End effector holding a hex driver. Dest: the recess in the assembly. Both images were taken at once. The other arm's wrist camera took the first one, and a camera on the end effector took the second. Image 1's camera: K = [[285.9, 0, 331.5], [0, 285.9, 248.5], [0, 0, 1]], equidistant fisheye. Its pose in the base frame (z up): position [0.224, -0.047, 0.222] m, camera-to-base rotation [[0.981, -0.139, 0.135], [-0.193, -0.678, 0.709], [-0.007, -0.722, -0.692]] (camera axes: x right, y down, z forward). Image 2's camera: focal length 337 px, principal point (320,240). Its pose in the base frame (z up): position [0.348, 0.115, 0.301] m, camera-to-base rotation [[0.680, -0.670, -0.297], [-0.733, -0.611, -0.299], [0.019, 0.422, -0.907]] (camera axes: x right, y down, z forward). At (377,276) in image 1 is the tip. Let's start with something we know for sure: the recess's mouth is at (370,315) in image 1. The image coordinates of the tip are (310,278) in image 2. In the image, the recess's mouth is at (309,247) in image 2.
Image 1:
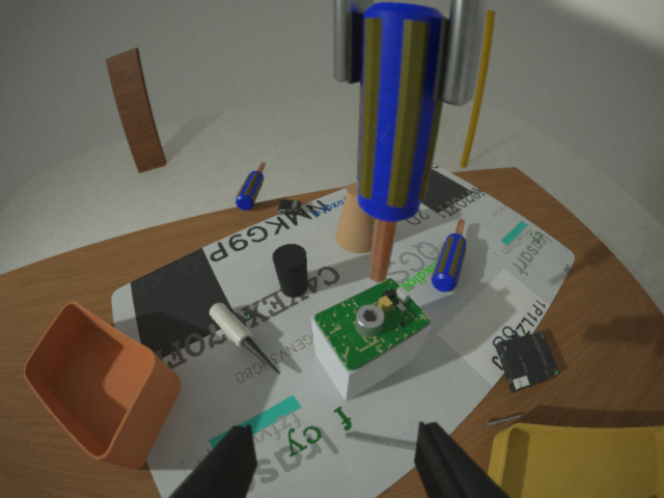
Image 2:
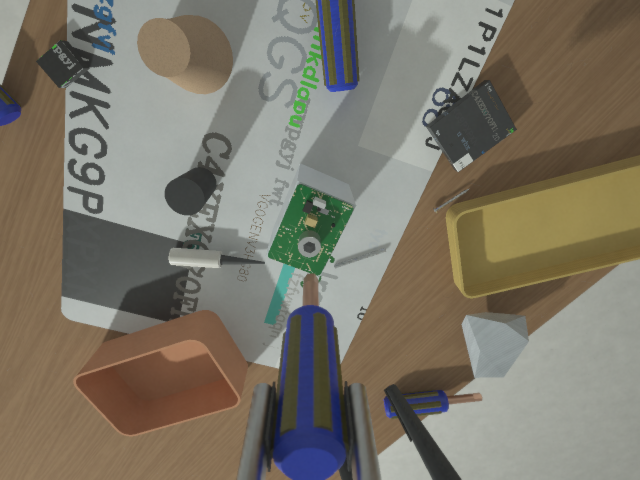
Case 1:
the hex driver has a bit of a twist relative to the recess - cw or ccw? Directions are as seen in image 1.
ccw

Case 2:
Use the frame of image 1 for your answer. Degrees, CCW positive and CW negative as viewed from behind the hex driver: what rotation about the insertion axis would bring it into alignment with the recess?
-22.7°

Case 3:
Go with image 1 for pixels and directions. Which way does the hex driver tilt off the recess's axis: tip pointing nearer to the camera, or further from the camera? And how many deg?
0.4° further

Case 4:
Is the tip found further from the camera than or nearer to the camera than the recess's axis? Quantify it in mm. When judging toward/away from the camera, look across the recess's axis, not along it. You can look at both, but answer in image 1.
2.8 mm nearer

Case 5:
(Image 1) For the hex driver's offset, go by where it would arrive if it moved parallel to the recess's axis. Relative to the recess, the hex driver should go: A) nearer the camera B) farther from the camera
B
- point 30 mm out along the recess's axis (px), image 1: (375,284)
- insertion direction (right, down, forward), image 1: [0.01, 0.72, 0.69]
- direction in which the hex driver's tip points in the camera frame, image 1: [0.01, 0.72, 0.70]
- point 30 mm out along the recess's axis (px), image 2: (309,267)
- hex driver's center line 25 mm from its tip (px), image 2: (310,301)
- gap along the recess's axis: 40.4 mm
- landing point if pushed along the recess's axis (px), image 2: (311,250)
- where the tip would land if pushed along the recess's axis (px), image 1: (370,319)
